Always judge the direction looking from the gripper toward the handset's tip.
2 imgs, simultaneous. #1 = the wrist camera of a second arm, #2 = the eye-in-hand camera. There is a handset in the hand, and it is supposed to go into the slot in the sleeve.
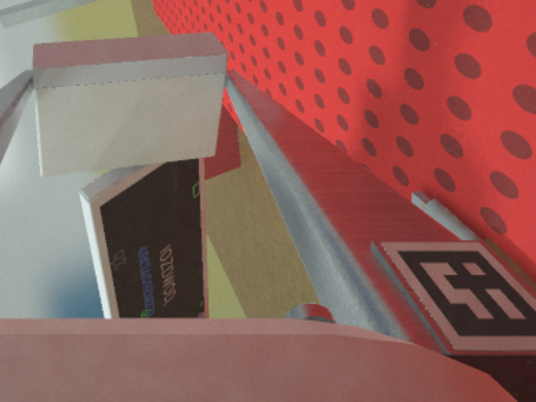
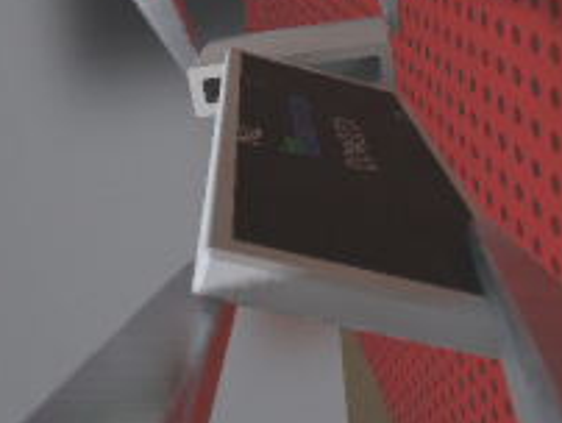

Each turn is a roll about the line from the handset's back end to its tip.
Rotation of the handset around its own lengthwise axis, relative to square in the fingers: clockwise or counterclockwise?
clockwise

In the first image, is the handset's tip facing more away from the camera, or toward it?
toward
